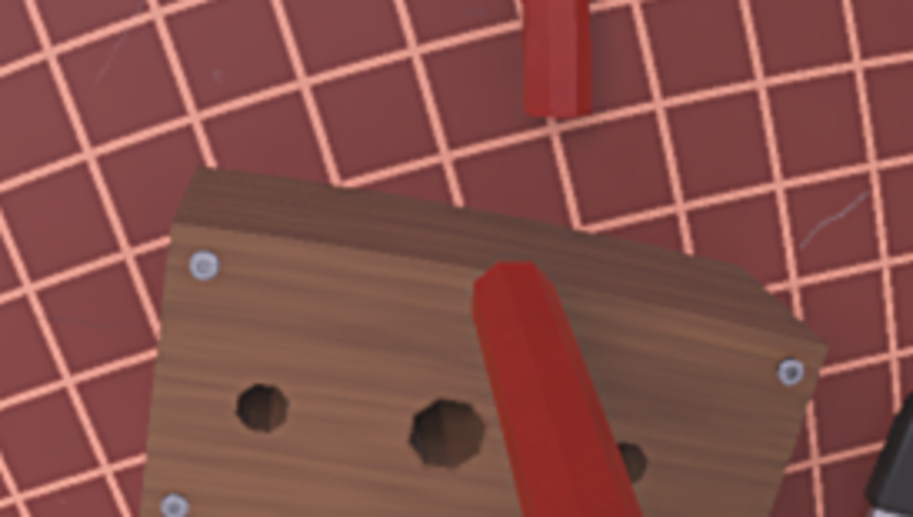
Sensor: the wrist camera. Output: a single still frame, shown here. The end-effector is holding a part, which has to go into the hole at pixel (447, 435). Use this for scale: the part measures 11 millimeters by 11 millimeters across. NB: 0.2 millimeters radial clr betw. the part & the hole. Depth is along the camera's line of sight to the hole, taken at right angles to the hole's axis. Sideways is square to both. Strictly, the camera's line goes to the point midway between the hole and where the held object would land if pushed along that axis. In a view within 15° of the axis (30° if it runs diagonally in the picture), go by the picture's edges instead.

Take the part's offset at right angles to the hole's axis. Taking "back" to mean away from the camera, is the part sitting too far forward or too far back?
too far forward

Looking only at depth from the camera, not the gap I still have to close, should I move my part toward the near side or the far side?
Toward the far side.

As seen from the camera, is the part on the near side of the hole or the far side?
near

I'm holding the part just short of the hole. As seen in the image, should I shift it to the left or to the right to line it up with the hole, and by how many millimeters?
To the left, 15.7 mm

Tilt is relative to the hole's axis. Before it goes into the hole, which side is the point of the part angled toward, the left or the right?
It's angled toward the right.

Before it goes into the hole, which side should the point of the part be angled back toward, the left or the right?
It should be angled back toward the left.

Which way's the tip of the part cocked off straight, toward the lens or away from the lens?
Toward
